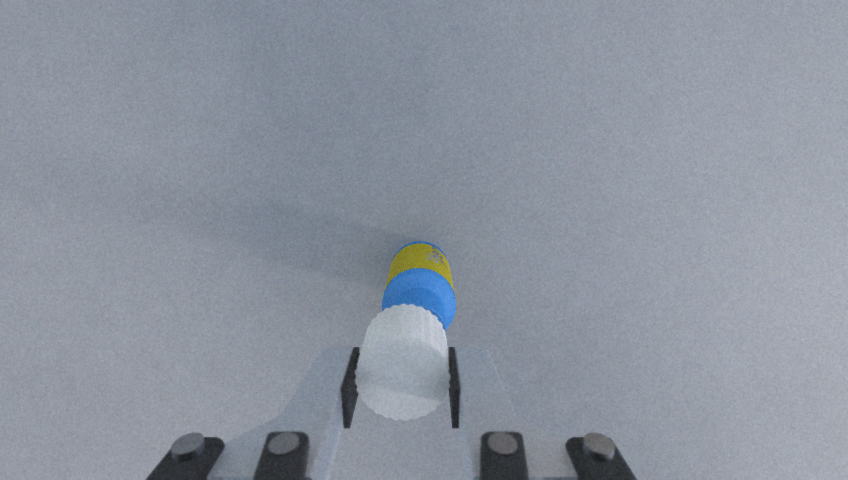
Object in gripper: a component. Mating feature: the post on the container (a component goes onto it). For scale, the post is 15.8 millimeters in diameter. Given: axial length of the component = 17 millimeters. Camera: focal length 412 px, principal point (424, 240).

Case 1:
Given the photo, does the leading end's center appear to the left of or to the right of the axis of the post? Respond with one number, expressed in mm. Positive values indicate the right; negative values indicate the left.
-3.2
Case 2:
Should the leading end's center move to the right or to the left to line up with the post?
right
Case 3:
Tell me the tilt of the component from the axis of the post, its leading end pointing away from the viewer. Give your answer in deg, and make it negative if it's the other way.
0
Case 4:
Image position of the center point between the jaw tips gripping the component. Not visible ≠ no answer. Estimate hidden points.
(404, 364)
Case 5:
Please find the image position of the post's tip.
(418, 331)
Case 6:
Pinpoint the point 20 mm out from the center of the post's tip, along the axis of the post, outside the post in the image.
(417, 371)
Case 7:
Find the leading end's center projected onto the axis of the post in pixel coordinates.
(417, 343)
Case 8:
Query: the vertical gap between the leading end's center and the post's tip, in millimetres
6.8 mm
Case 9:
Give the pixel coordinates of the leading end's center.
(405, 341)
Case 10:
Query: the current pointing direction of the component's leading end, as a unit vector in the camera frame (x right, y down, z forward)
[0.00, -0.25, 0.97]
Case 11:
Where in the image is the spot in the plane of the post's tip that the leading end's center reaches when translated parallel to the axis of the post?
(406, 329)
